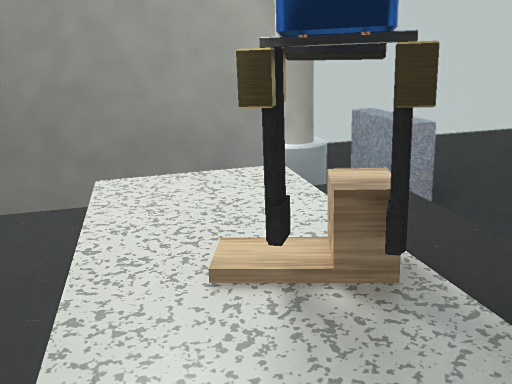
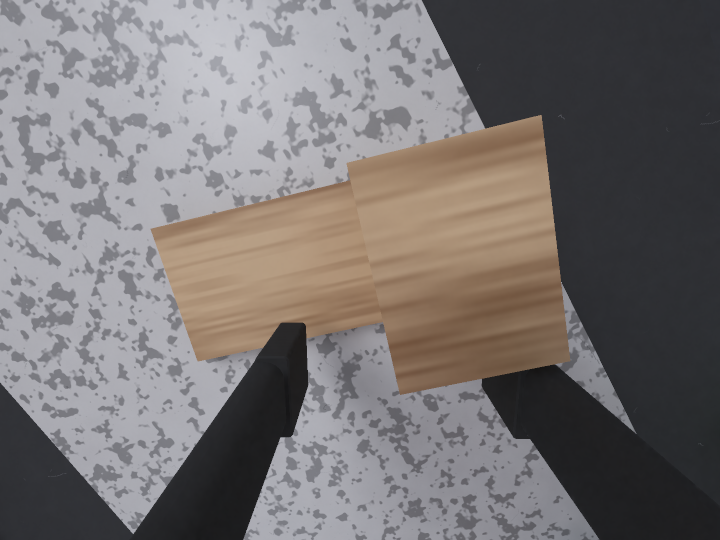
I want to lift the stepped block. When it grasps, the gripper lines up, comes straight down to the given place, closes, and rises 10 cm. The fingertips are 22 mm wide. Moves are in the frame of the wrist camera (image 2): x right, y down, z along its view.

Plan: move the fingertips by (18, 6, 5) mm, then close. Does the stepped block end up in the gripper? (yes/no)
no

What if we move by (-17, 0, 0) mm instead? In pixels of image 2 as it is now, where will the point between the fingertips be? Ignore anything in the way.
(345, 355)

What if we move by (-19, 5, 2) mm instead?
(342, 368)

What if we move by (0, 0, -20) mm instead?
(402, 373)

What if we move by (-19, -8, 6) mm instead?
(341, 330)

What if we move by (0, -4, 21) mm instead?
(389, 332)
